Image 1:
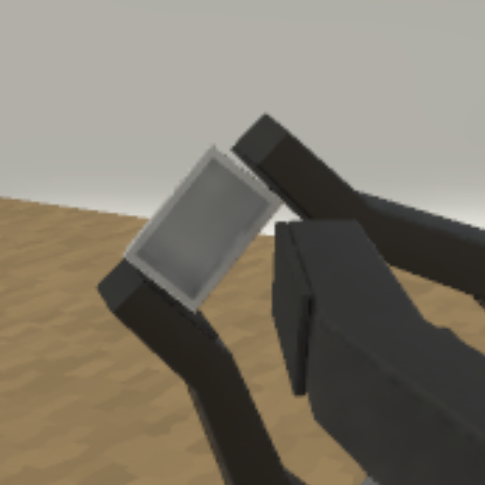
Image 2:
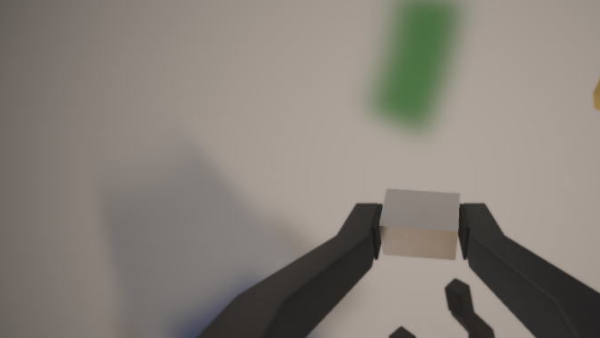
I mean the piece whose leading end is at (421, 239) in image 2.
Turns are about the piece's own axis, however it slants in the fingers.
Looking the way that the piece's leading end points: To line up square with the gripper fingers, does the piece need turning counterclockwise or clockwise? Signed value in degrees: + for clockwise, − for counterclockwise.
-6

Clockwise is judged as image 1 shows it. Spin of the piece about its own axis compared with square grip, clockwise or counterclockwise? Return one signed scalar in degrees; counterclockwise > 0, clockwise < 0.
6
